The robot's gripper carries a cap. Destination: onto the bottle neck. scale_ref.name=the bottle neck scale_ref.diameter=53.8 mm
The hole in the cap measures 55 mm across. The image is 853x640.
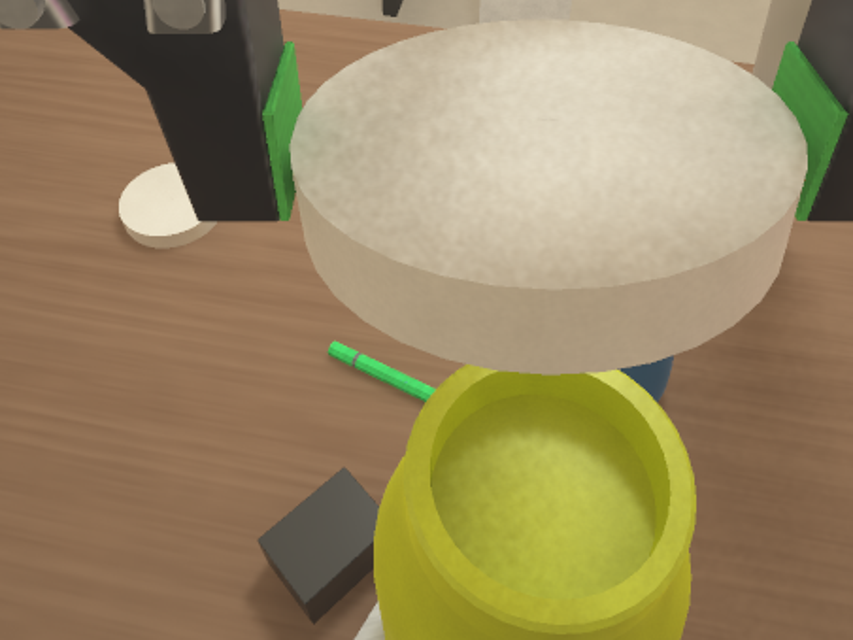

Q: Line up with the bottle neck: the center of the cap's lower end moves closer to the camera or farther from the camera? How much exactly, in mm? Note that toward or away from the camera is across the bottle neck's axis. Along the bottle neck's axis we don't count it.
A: closer, 5 mm

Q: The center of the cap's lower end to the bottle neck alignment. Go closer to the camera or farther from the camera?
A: closer

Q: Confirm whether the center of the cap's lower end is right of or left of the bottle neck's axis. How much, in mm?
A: left, 9 mm

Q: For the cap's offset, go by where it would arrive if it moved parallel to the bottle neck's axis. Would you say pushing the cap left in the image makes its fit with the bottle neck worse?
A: Yes

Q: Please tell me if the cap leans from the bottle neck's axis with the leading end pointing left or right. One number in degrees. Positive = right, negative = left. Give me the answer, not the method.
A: 6

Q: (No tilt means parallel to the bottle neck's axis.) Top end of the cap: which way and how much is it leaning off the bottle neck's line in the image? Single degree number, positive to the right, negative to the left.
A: -6°

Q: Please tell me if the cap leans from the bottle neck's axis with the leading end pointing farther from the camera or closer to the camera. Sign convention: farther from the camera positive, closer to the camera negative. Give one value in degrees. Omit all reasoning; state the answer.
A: -11

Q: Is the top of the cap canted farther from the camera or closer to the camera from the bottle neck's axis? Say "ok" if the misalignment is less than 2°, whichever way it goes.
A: farther

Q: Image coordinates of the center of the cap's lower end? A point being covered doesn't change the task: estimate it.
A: (536, 196)

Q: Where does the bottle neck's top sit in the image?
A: (548, 469)

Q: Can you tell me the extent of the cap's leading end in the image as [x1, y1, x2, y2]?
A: [305, 87, 784, 376]

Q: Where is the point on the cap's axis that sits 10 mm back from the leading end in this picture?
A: (538, 129)

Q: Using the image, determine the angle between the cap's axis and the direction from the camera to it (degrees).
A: 54°

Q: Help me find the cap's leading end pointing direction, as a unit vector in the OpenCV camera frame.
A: [0.05, 0.82, 0.58]

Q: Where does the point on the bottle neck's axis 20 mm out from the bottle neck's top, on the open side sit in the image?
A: (561, 419)

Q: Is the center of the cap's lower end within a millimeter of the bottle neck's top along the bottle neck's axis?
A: no

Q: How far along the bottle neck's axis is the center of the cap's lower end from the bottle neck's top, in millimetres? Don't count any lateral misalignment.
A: 67 mm

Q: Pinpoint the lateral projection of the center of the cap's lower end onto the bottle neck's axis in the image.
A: (606, 238)

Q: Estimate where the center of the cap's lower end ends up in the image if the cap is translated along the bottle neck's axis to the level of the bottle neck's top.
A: (503, 434)
